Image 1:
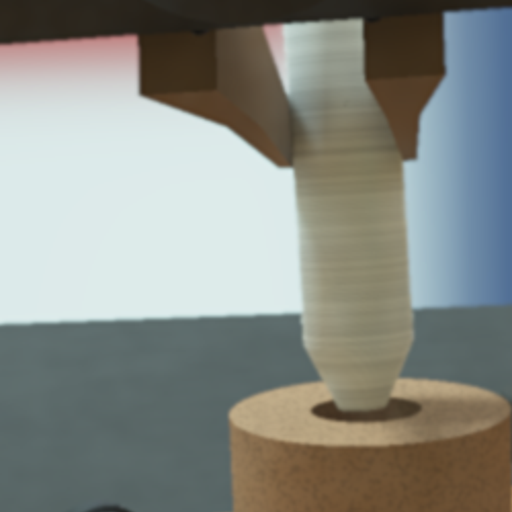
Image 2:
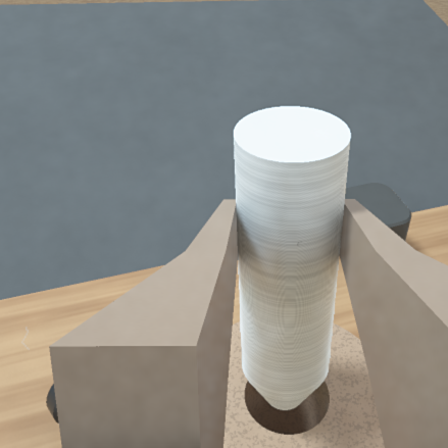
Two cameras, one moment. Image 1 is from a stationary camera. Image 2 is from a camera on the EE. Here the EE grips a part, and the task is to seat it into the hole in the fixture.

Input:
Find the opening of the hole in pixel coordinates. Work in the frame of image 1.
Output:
(366, 409)
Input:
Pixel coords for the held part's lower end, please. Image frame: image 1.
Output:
(362, 406)
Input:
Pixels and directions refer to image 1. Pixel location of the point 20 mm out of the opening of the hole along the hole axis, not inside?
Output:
(364, 335)
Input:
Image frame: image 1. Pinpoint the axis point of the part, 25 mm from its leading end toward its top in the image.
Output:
(357, 314)
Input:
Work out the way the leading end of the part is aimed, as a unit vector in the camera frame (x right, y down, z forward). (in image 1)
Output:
[0.06, 0.99, 0.12]
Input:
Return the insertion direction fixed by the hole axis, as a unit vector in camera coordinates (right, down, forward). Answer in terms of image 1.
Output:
[0.03, 0.98, 0.20]
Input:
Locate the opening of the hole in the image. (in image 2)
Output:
(286, 394)
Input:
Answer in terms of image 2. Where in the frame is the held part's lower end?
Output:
(284, 394)
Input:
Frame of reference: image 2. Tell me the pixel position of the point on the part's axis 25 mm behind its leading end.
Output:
(285, 346)
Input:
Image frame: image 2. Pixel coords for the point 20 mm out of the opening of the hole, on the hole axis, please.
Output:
(290, 360)
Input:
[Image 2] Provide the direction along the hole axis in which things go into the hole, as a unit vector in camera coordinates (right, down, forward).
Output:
[-0.04, 0.77, 0.63]
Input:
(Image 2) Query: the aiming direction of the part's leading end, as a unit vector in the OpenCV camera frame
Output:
[0.00, 0.82, 0.58]
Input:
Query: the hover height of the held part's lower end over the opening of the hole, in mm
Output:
0.7
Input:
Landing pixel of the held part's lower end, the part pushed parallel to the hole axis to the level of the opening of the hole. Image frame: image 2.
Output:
(284, 395)
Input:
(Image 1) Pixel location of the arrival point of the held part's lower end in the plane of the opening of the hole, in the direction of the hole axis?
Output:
(362, 409)
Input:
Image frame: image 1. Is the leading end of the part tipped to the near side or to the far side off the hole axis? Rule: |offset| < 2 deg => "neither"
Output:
near side
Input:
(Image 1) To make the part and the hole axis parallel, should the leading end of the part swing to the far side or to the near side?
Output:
far side
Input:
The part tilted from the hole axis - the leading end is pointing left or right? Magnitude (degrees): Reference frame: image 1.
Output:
1.8 deg right
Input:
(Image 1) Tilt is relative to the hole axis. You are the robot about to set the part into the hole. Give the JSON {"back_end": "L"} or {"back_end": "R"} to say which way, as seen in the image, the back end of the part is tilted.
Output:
{"back_end": "L"}
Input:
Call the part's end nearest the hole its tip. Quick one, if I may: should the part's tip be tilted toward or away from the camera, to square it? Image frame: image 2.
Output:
Away
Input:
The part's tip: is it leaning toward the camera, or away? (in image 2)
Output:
toward
